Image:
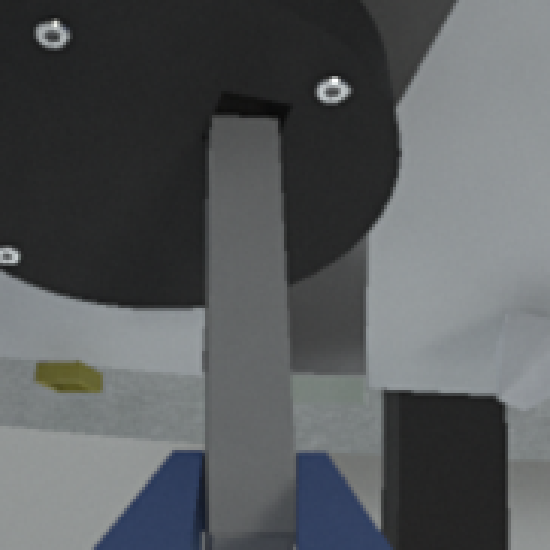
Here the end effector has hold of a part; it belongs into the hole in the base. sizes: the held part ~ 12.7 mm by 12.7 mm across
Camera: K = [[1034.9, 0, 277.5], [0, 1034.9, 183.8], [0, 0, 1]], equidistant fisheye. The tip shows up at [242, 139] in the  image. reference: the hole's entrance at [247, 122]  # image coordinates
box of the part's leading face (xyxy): [211, 116, 274, 161]
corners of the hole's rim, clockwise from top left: [222, 90], [293, 104], [270, 152], [202, 139]
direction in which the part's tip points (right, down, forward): [-0.04, -0.72, 0.70]
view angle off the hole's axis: 47°
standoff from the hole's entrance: 0.6 mm
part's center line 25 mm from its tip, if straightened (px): [245, 241]
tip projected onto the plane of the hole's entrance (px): [242, 136]
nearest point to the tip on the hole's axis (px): [247, 124]

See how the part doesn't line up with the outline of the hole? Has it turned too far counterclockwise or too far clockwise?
counterclockwise

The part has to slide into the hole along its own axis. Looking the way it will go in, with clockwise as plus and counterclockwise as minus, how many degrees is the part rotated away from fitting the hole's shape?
-12°

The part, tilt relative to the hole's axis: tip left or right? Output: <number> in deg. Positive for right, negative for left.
1

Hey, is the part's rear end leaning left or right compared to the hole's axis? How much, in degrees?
1° left

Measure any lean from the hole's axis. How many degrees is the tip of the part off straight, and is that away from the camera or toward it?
4°, away from the camera

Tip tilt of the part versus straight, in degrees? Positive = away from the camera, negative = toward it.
+4°

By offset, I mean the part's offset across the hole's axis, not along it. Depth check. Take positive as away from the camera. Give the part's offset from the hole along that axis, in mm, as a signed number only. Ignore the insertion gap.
+4.0

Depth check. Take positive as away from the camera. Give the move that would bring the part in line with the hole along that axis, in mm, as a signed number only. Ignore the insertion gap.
-4.0
